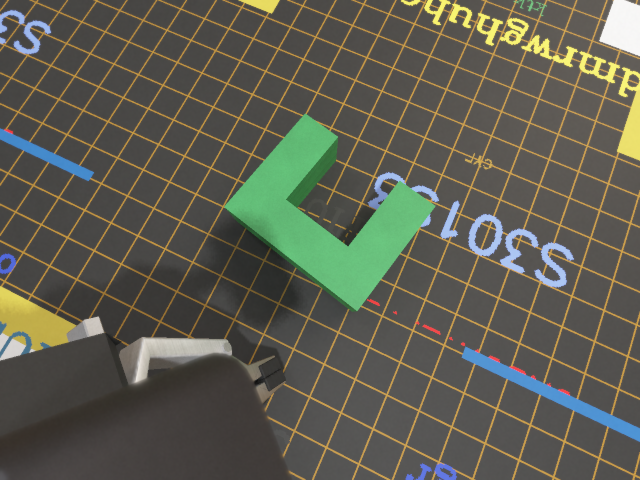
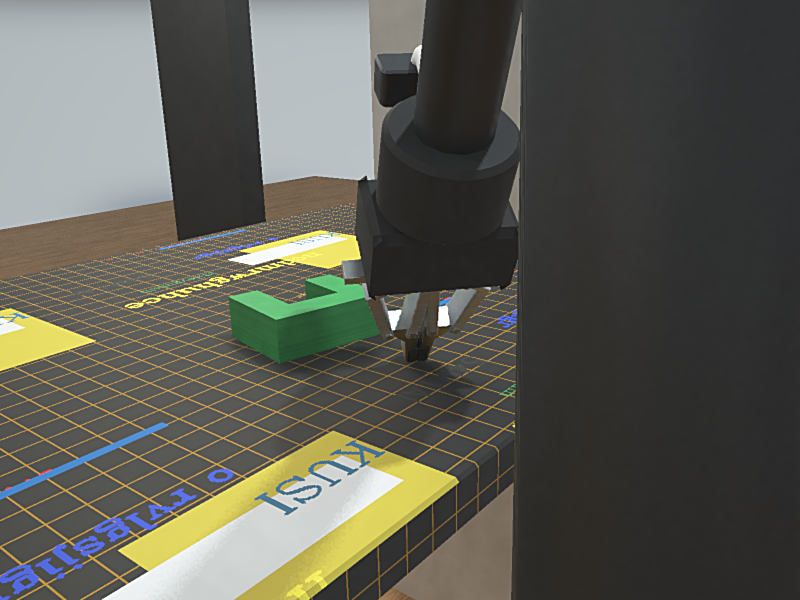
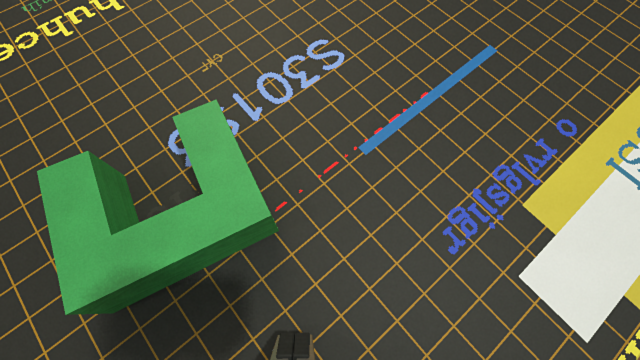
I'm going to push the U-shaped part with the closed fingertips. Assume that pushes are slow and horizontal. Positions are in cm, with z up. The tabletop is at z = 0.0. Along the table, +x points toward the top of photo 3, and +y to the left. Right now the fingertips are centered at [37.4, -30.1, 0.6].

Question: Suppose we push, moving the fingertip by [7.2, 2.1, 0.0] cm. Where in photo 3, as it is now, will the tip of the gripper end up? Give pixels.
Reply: [259, 198]

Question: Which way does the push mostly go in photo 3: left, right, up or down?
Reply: up

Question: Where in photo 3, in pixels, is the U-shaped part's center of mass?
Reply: [169, 212]

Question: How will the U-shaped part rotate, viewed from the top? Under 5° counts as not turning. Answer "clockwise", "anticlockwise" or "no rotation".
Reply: anticlockwise

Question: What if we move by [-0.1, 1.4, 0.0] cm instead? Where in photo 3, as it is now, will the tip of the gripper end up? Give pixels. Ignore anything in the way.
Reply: [263, 352]

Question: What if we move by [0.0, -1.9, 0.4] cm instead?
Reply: [338, 351]
